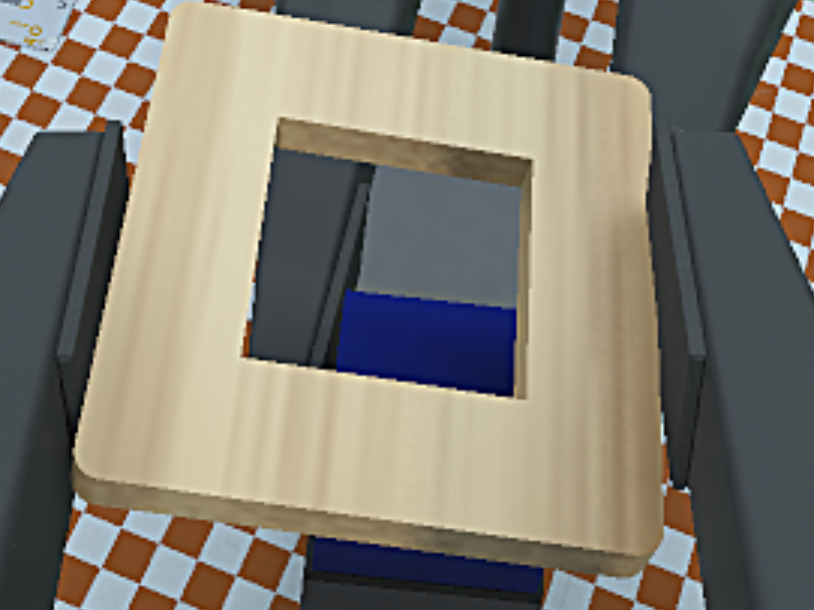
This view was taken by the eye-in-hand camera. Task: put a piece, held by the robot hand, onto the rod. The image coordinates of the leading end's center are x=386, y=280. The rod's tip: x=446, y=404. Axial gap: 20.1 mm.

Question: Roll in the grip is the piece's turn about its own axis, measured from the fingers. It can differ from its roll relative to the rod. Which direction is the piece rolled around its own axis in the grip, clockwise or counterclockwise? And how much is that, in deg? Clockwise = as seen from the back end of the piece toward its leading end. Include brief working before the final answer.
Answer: Across its leading end, its midline runs from x=122, y=238 to x=641, y=320
Square in the fingers, that would run from x=119, y=254 to x=640, y=305
So it's rolled about 4° clockwise
=> clockwise, 4°
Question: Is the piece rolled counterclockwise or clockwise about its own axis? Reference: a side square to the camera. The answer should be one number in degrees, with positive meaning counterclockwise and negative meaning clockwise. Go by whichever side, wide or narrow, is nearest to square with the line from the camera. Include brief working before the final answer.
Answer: Across its leading end, its midline runs from x=122, y=238 to x=641, y=320
Square to the camera, that would run from x=139, y=191 to x=636, y=370
So it's rolled about 12° counterclockwise
=> 12
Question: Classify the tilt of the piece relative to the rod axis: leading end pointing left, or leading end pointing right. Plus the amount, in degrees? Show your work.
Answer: Leading end at x=386, y=280
10 mm back along its center line: x=407, y=219
If it were straight, that would be at x=395, y=218
The difference has a component of 12.3 px right
At about 11.8 px/mm, that's 12.3 / 11.8 = 1.0 mm
Its back end leans asin(1.0 / 10) = 6° that way, so its leading end points left
=> left, 6°
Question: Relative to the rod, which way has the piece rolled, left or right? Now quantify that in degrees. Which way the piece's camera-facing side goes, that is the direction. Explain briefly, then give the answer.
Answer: Across its leading end, its midline runs from x=122, y=238 to x=641, y=320
Matched to the rod, that would run from x=123, y=236 to x=641, y=322
So it's rolled about 1° right
=> right, 1°
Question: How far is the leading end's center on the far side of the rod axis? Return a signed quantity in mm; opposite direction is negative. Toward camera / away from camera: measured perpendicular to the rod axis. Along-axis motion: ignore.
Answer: 0.2
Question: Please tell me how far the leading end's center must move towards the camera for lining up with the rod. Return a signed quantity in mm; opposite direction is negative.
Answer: 0.2
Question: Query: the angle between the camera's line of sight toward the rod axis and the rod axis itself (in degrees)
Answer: 27°
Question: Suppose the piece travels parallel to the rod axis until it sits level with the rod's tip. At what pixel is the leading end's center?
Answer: x=371, y=388
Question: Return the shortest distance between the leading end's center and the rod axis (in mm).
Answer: 7.4 mm
